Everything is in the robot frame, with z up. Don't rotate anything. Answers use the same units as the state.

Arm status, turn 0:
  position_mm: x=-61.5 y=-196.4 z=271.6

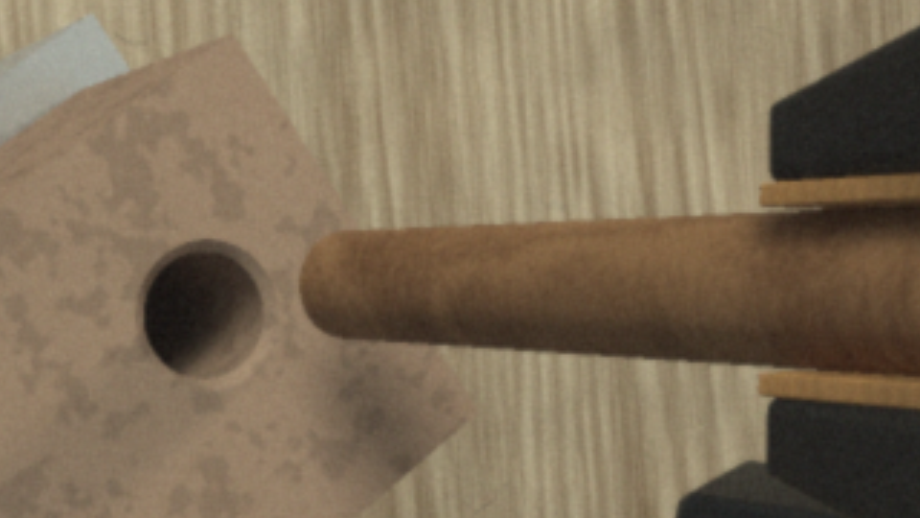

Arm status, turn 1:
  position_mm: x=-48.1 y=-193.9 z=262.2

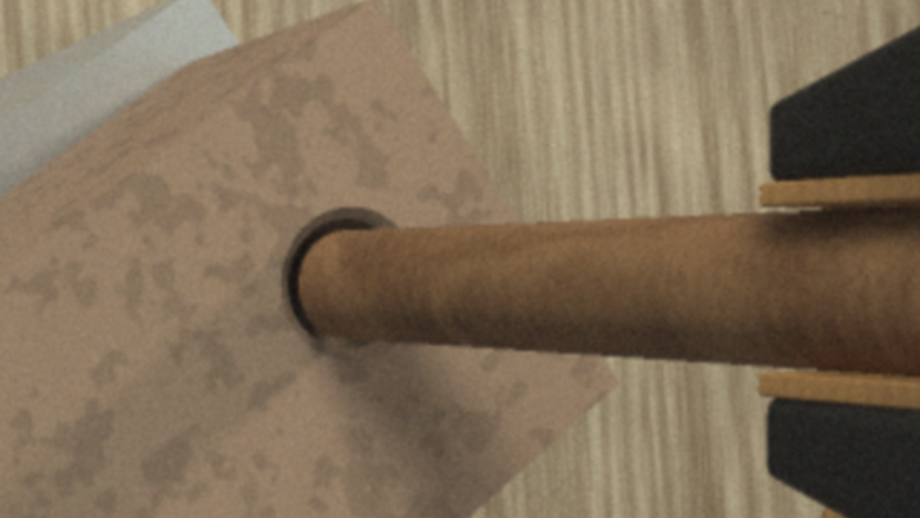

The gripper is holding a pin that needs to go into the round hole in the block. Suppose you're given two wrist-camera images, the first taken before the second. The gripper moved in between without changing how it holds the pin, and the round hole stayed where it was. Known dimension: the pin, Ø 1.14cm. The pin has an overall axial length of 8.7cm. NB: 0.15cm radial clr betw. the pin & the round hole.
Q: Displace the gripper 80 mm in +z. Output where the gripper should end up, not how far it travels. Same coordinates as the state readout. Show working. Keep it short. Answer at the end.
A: Now at x=-48.1 y=-193.9 z=262.2
Move by x=0.0 y=0.0 z=80.0
x: -48.1 + 0.0 = -48.1
y: -193.9 + 0.0 = -193.9
z: 262.2 + 80.0 = 342.2
=> x=-48.1 y=-193.9 z=342.2
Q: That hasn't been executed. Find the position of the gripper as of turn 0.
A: x=-61.5 y=-196.4 z=271.6
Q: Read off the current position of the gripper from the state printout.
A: x=-48.1 y=-193.9 z=262.2
